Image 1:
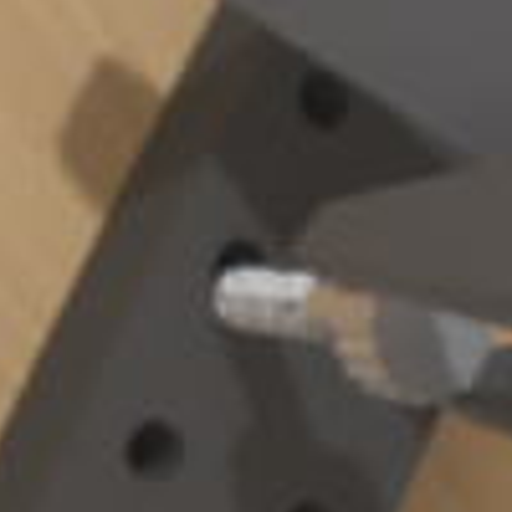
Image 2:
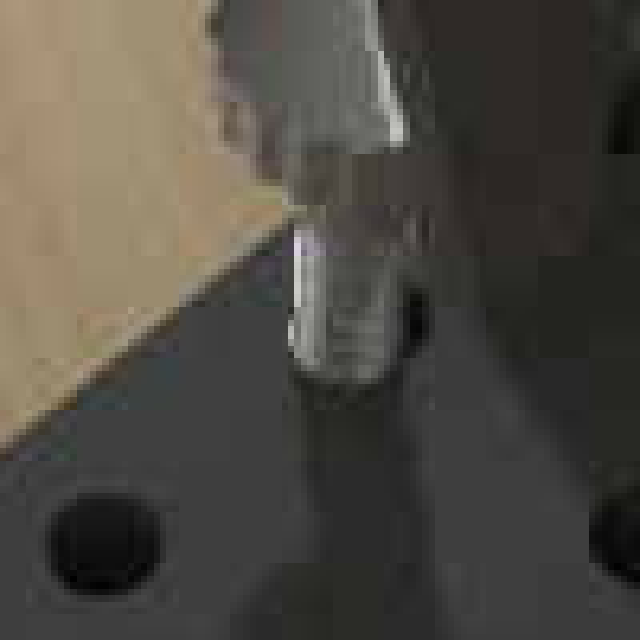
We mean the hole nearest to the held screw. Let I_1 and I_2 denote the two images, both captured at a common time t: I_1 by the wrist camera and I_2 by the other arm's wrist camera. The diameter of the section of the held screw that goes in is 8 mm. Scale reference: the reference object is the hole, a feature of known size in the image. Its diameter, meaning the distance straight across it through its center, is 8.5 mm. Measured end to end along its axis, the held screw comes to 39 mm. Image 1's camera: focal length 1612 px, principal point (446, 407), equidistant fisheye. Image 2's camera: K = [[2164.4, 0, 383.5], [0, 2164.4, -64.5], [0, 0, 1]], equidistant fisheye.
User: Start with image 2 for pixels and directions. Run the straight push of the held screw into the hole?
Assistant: Not yet. Tilt the held screw's back end 5° to the left and 4° further from the camera, pivoting on its leading end. Shift the held screw 2 mm to the right and 3 mm further from the camera. Then push it straight in.
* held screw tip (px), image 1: (240, 297)
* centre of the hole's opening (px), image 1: (241, 269)
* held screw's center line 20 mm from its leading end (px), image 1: (334, 308)
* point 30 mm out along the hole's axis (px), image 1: (363, 273)
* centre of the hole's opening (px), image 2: (376, 317)
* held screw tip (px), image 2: (346, 340)
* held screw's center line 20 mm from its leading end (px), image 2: (358, 190)
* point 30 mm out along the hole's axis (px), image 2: (355, 53)
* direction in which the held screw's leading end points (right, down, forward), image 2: [-0.05, 0.64, 0.77]
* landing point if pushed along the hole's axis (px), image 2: (348, 354)
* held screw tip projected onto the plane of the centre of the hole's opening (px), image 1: (234, 297)
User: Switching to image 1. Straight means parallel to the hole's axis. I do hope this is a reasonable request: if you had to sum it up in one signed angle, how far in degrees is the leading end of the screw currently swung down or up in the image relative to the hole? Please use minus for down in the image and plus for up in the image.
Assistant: +2°
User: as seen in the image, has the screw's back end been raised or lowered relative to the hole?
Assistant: it's been lowered.
